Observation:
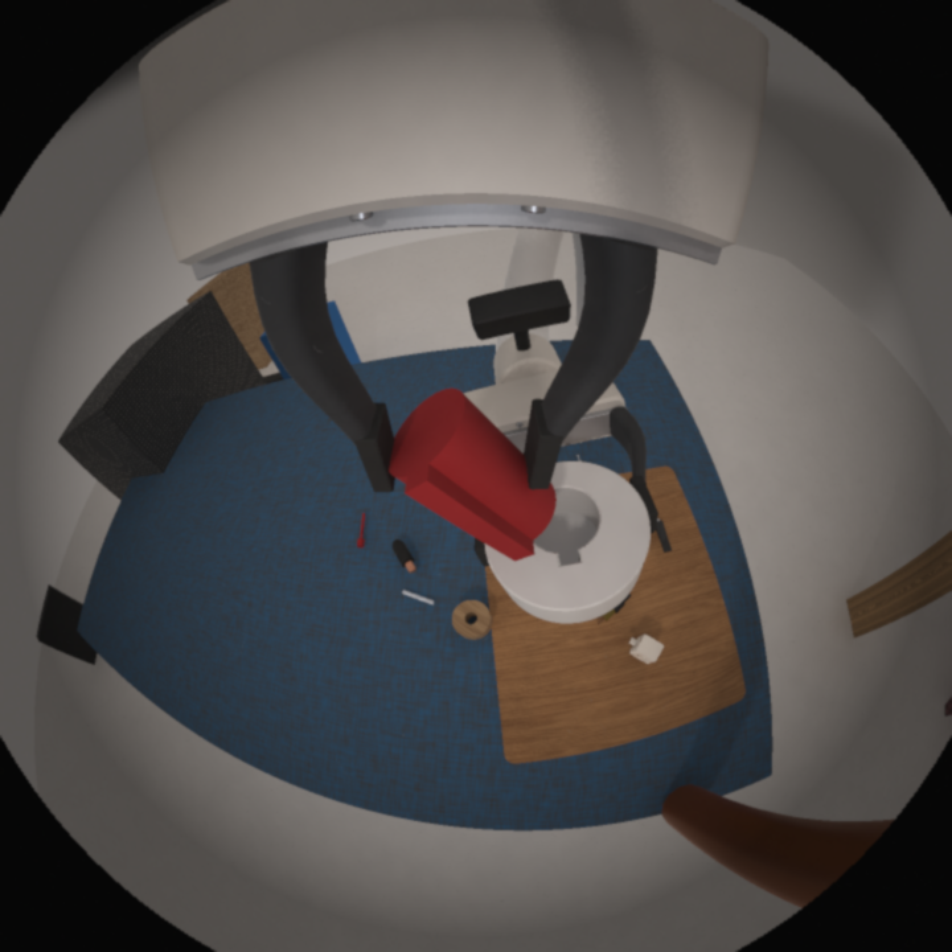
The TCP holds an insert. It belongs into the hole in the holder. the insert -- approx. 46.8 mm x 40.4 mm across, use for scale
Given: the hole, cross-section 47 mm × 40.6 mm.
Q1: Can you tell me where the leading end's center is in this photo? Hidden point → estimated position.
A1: (519, 509)
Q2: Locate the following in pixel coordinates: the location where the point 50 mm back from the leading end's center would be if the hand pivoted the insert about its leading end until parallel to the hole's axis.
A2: (494, 441)
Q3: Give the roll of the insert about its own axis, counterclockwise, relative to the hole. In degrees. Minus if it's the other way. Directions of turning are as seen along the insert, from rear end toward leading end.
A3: 0.0
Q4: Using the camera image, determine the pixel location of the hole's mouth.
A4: (562, 517)
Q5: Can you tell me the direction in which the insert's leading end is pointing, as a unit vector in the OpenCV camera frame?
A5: [0.62, 0.50, 0.61]
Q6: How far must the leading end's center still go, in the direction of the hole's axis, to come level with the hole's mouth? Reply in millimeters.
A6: 20 mm
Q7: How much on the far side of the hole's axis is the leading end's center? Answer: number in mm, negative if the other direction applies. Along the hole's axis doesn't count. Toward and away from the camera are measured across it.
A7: 0
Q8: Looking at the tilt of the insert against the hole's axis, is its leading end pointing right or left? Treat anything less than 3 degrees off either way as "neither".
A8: Right
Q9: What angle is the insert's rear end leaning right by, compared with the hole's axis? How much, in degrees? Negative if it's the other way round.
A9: -20.6
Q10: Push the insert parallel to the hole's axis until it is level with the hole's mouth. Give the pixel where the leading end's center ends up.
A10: (526, 528)
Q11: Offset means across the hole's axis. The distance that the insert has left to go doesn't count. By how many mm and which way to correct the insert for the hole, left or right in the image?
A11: 20 mm right
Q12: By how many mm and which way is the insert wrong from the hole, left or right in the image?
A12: 20 mm left
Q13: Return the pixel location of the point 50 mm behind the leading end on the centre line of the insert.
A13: (452, 454)
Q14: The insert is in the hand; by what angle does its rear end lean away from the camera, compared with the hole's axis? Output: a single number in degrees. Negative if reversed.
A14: 3.4
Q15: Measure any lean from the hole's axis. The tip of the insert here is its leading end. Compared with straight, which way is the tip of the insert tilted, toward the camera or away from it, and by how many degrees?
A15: Toward the camera, 3.4°
